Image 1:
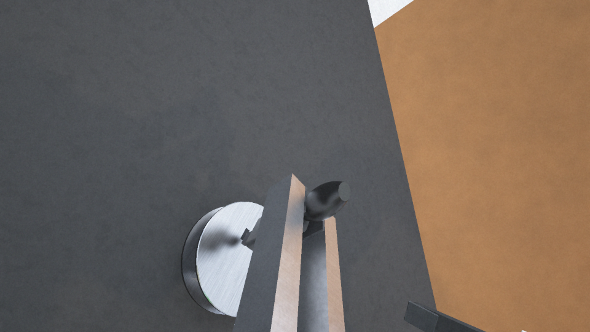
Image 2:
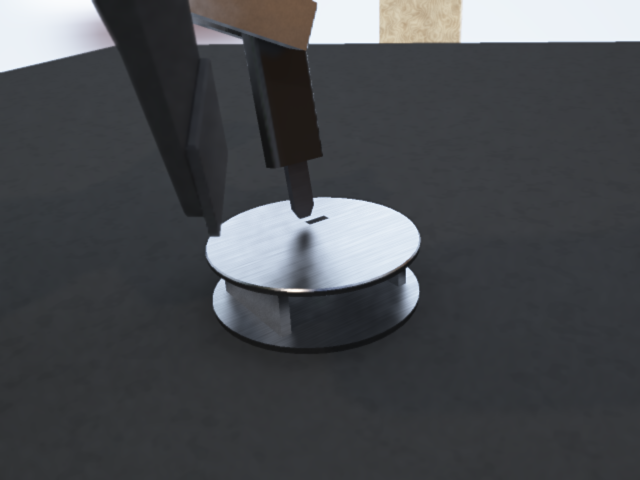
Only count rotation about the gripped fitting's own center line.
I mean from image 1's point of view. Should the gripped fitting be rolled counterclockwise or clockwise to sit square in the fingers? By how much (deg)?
0 degrees
